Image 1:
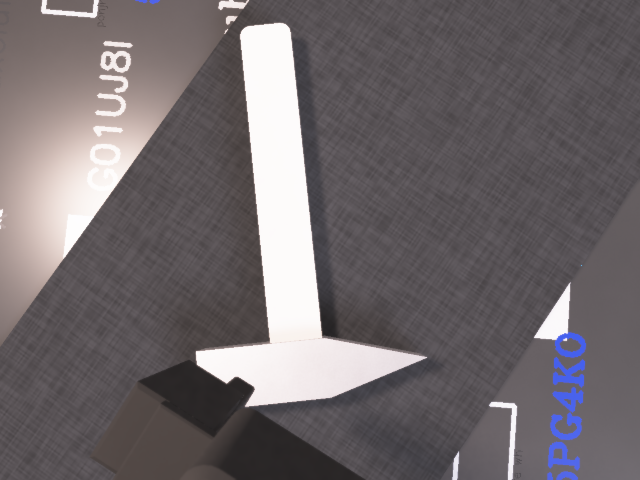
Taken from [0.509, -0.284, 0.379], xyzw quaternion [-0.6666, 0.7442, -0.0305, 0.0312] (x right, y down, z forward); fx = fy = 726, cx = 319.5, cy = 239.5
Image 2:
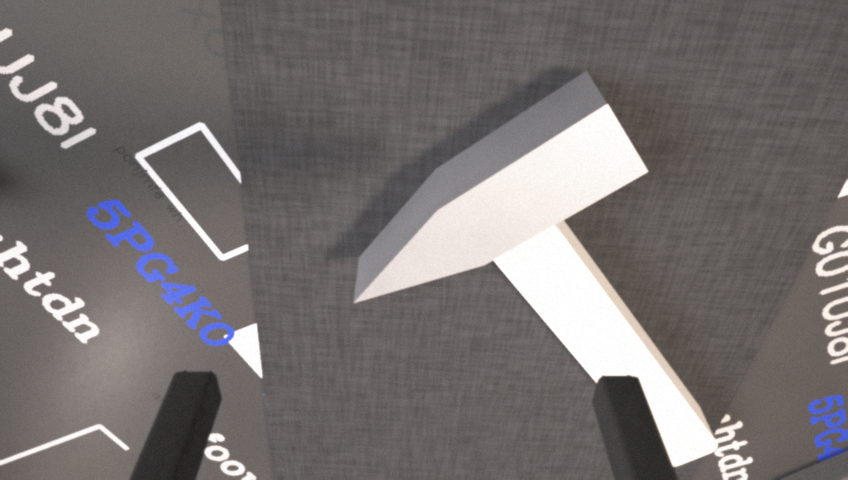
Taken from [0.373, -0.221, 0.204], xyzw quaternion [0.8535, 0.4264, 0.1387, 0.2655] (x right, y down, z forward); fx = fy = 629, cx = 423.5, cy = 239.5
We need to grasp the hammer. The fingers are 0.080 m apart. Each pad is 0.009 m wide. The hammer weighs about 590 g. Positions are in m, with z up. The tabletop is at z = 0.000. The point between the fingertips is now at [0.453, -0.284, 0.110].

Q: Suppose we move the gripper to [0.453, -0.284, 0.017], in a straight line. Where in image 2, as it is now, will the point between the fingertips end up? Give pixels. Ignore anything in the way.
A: [411, 174]

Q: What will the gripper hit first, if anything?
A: The hammer

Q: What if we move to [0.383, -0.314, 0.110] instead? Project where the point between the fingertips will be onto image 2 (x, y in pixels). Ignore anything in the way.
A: [39, 238]

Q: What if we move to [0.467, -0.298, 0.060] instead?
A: [402, 301]

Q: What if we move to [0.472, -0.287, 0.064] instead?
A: [442, 299]

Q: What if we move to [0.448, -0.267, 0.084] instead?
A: [452, 255]

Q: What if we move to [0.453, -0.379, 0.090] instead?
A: [151, 466]

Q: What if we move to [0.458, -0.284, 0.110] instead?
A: [420, 392]

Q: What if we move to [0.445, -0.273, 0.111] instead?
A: [425, 341]
